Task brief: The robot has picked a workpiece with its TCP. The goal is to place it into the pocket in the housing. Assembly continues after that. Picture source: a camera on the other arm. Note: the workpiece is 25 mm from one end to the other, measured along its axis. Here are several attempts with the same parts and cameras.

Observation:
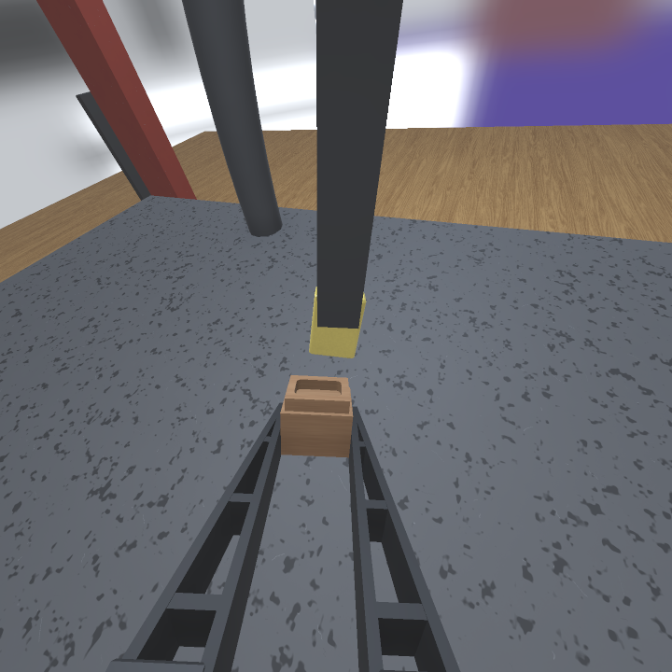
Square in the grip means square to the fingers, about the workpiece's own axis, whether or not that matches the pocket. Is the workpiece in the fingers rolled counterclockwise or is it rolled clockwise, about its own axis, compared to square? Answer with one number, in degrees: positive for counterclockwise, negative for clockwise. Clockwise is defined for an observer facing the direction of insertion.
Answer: 0
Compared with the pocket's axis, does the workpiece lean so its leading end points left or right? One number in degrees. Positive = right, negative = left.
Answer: -4
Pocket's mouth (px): (318, 387)
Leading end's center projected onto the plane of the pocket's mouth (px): (329, 385)
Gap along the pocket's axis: 16.7 mm

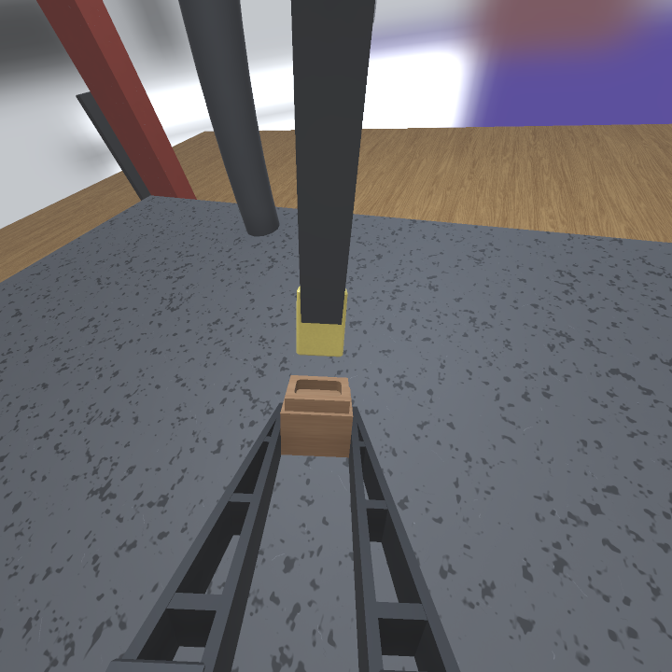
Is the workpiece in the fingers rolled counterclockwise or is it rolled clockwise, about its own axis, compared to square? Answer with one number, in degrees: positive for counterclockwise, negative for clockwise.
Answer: 0
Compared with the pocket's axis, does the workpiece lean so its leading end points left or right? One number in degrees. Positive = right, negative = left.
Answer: 0
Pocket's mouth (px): (318, 387)
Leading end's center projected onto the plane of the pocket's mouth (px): (318, 387)
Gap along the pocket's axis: 16.7 mm

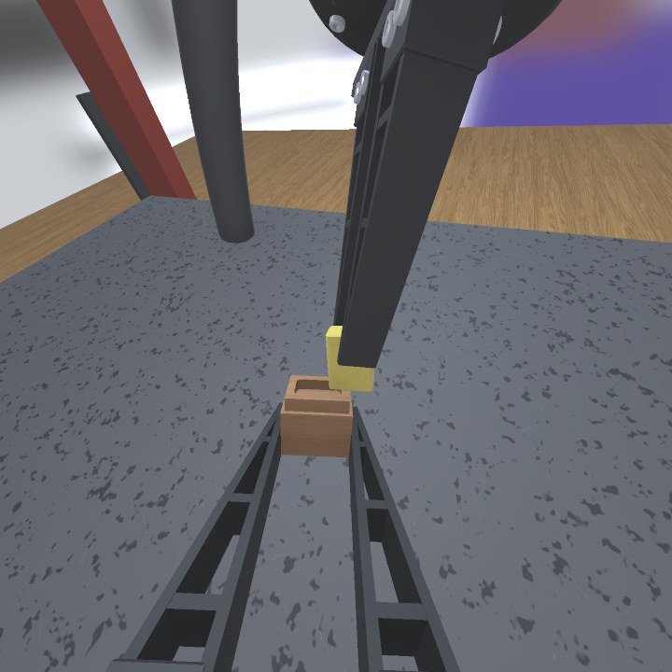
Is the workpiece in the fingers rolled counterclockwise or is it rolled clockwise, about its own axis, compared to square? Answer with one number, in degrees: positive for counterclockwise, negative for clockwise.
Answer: -19
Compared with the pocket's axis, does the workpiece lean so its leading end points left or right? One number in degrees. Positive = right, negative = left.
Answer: 6
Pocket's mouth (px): (318, 387)
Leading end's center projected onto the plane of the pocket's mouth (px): (351, 387)
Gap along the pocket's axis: 1.2 mm

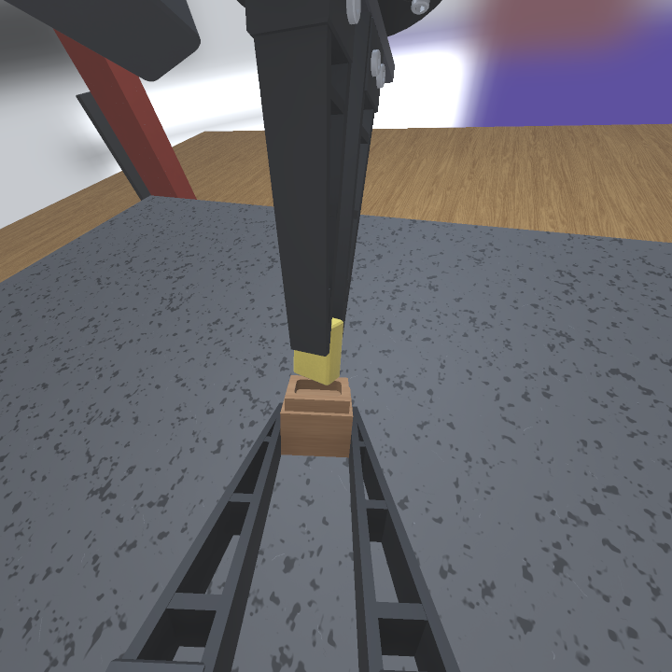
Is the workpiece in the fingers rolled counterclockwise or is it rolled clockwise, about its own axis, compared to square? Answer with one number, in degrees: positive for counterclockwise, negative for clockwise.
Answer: -12
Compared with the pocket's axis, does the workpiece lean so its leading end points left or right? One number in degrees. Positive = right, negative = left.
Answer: 0
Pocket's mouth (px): (318, 387)
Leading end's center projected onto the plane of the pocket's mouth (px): (316, 384)
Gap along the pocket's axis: 4.6 mm

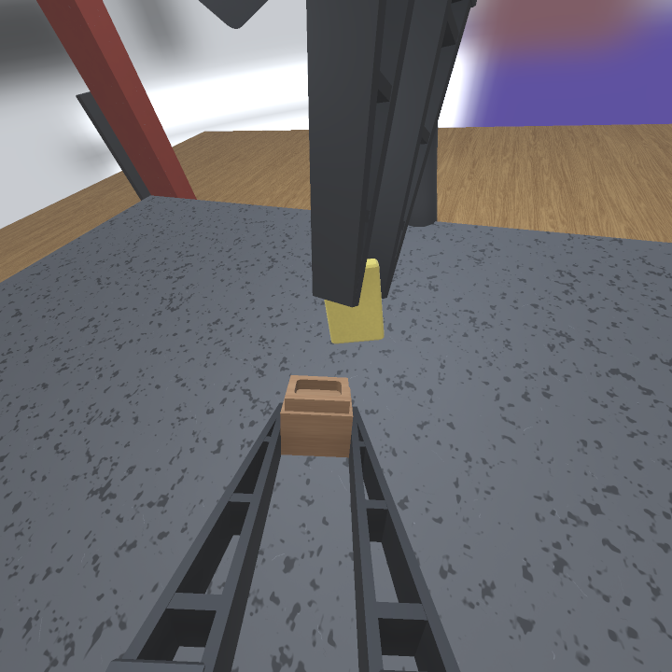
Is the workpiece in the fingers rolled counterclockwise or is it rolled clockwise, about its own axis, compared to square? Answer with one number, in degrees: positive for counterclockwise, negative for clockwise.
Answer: 29
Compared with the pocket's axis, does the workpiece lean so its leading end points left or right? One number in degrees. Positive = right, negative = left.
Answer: 11
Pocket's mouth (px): (318, 387)
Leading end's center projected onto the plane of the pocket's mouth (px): (351, 402)
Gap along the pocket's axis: 27.7 mm

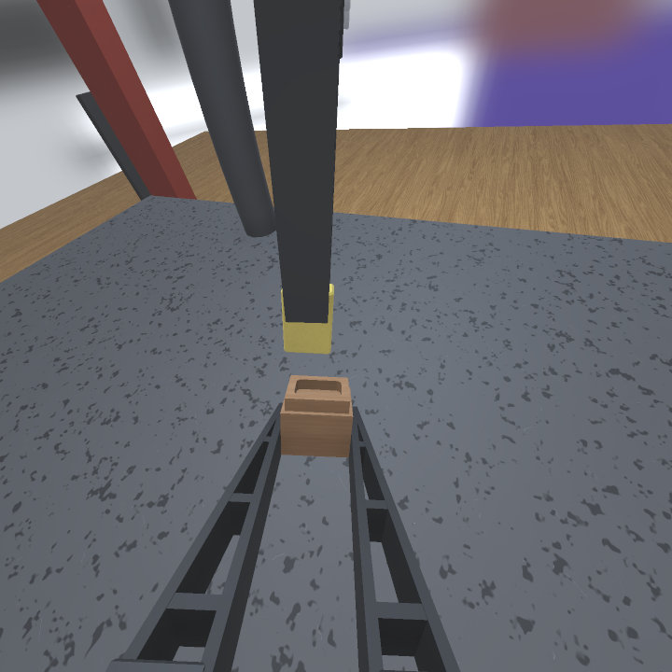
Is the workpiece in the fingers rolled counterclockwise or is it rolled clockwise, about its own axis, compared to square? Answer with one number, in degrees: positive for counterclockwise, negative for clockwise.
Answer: 0
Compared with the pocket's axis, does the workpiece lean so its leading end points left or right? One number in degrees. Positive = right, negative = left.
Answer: 1
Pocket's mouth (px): (318, 387)
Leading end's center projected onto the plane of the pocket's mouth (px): (307, 386)
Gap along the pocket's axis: 18.1 mm

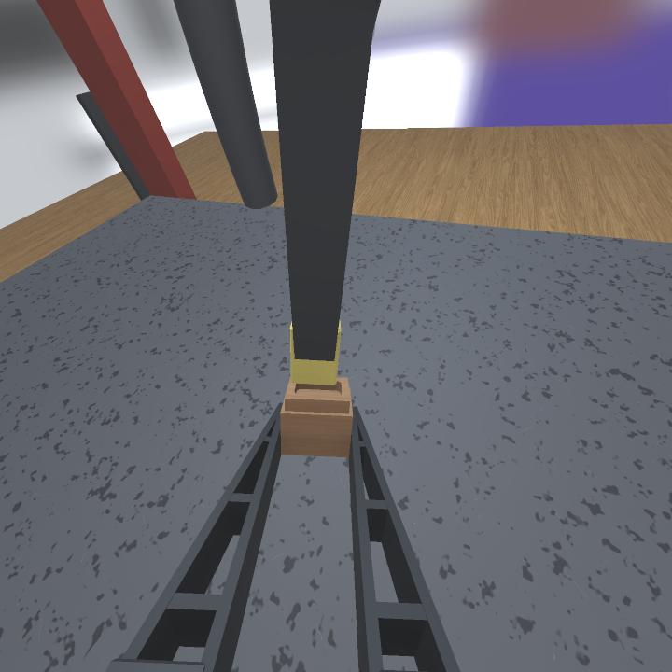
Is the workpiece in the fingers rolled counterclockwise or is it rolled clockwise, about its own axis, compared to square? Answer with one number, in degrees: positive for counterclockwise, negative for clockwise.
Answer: 0
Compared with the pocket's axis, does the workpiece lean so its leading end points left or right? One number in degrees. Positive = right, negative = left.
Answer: 0
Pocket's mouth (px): (318, 387)
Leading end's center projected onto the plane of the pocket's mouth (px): (313, 388)
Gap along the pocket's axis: 5.5 mm

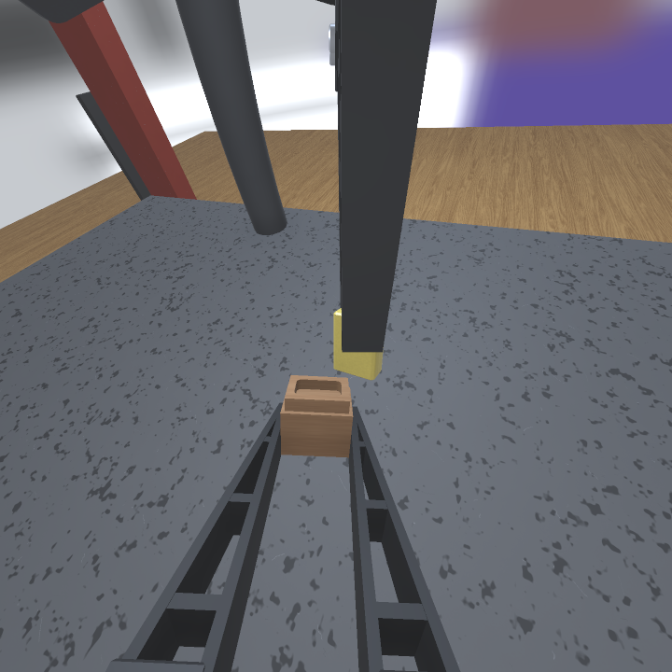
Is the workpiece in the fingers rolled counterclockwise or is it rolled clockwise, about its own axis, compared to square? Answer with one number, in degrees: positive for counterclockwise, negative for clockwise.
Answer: -29
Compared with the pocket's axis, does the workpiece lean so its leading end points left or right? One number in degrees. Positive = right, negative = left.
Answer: 3
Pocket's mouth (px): (318, 387)
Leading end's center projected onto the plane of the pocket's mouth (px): (355, 388)
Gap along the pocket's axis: 8.9 mm
